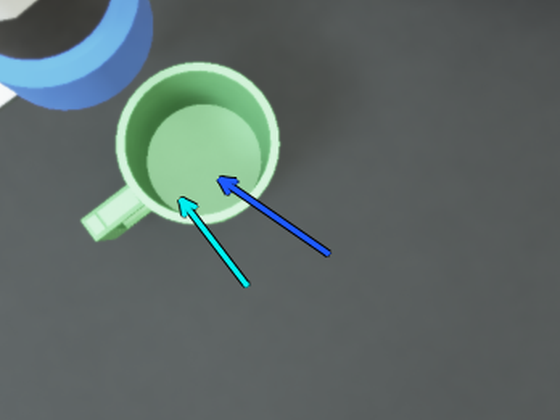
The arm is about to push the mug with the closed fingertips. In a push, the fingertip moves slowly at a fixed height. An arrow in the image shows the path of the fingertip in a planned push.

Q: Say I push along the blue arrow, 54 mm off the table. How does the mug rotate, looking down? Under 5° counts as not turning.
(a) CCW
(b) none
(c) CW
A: b
